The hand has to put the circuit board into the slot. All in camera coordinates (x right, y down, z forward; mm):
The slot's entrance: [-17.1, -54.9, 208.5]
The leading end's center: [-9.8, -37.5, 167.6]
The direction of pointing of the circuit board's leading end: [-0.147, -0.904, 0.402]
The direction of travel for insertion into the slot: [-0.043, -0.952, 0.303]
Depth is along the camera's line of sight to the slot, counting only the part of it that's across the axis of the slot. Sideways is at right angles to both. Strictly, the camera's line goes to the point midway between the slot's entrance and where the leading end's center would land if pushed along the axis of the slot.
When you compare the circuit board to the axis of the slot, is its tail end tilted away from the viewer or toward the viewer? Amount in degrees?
Toward, 6.6°
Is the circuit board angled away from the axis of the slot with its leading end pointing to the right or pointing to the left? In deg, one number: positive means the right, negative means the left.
-5.7
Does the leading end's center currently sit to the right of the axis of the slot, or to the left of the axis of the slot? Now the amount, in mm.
Right, 4 mm
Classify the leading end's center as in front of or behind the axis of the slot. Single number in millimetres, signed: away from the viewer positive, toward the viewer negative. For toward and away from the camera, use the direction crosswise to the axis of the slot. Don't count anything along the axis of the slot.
-34
